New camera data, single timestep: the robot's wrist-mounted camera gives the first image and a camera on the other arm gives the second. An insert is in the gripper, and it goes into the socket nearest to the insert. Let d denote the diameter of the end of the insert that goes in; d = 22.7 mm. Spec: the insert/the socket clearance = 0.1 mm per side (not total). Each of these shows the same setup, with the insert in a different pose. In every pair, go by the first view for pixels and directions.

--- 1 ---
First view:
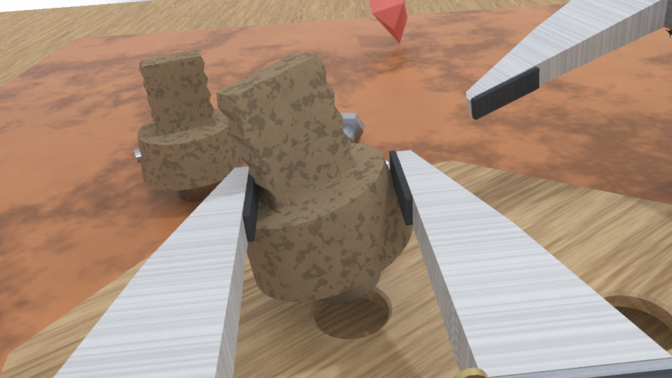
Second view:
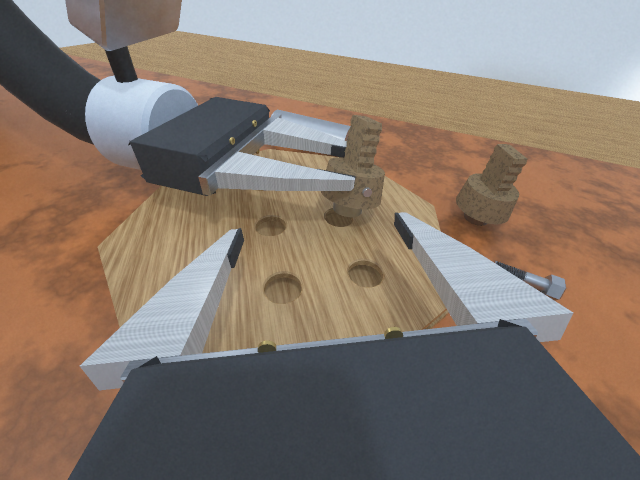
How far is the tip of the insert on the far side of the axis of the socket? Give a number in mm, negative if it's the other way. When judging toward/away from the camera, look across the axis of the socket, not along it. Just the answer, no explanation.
+5.4
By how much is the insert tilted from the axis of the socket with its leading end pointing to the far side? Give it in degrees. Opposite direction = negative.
-2
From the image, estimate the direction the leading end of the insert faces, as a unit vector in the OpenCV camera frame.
[0.30, 0.84, 0.46]
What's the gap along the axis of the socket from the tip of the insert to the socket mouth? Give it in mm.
7.1 mm

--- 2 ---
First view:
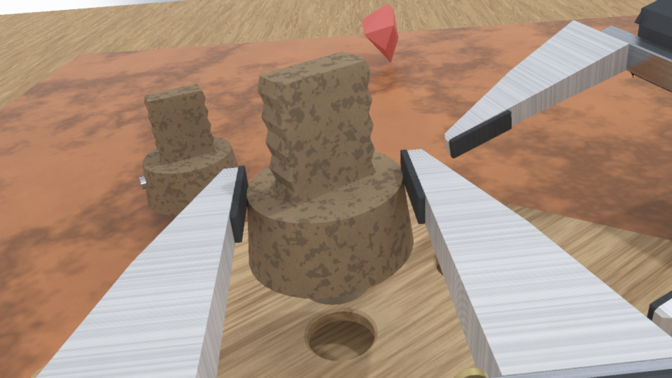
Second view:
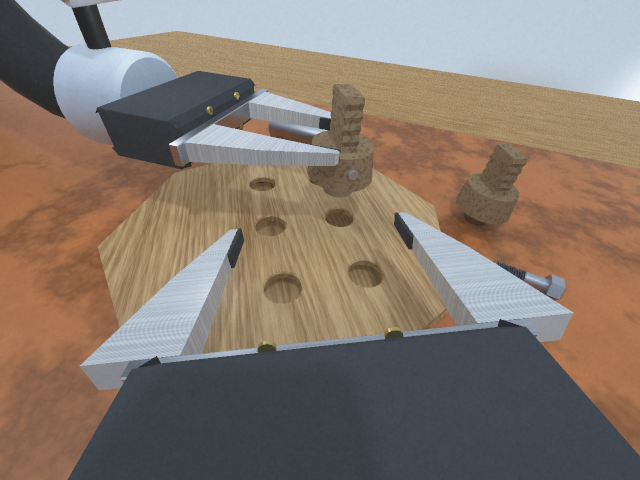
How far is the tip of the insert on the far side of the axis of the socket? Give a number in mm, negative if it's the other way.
-3.6
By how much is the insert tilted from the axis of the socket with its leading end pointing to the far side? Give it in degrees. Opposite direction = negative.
0
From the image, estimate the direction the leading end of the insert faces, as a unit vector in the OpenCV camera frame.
[0.08, 0.86, 0.50]
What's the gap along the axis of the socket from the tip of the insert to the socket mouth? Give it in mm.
25.3 mm

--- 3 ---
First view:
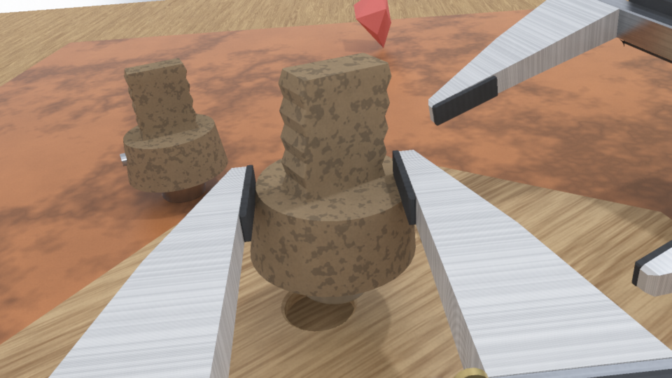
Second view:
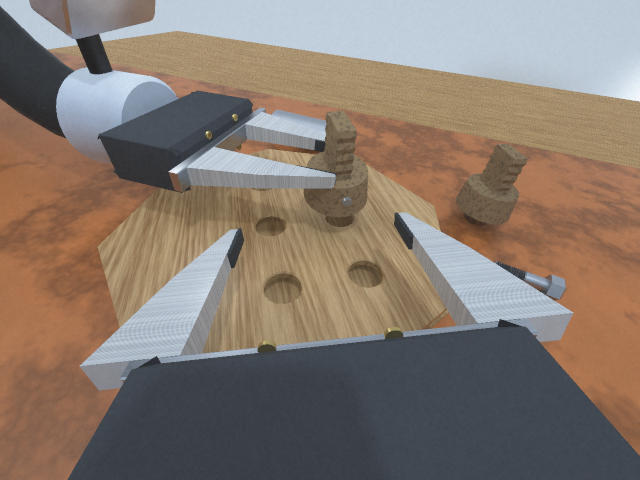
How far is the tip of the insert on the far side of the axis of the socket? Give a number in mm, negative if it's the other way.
-3.9
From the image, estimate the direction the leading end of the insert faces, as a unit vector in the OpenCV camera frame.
[-0.01, 0.87, 0.50]
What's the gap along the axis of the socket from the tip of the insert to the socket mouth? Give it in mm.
11.9 mm

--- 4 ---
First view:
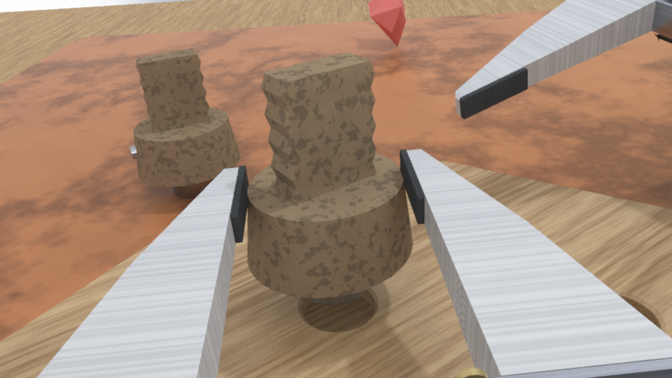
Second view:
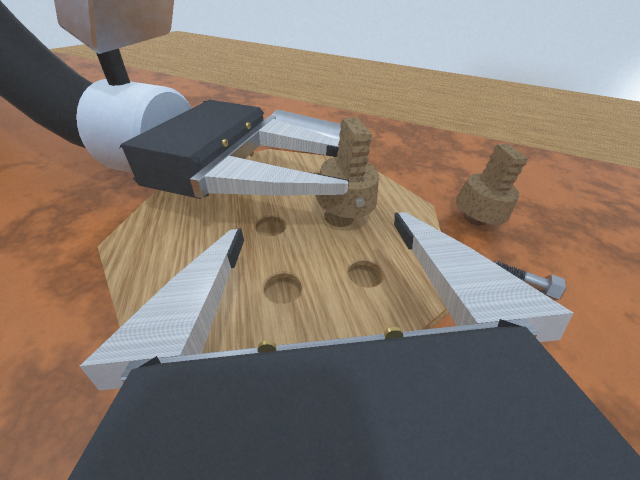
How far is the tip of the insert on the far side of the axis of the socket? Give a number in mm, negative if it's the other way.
+3.1
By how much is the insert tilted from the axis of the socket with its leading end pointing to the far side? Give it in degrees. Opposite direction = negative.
-1
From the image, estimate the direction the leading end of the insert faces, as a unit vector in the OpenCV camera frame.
[0.05, 0.87, 0.48]
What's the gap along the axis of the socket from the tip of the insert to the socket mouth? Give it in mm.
5.9 mm

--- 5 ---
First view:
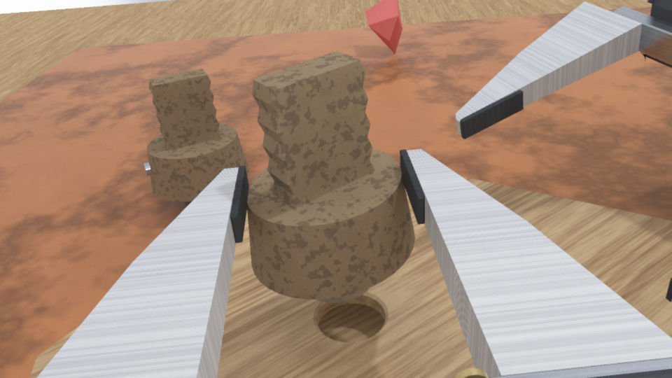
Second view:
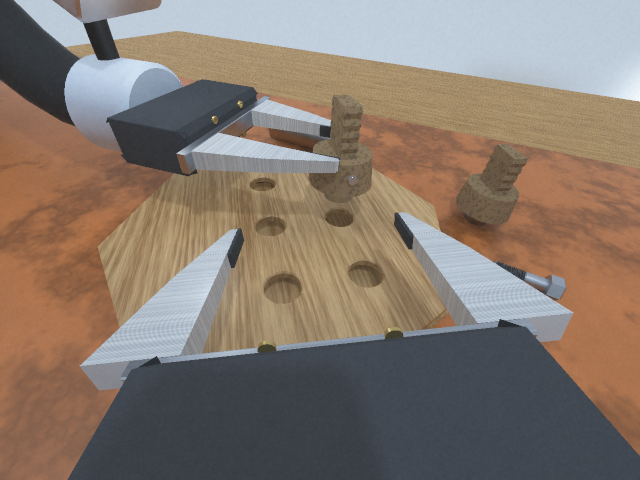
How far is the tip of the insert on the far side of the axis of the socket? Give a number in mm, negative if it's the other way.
-3.2
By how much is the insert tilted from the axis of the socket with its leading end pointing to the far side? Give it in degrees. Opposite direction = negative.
+1
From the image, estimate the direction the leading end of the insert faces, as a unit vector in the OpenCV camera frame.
[0.11, 0.85, 0.52]
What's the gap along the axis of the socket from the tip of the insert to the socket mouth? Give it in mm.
18.1 mm
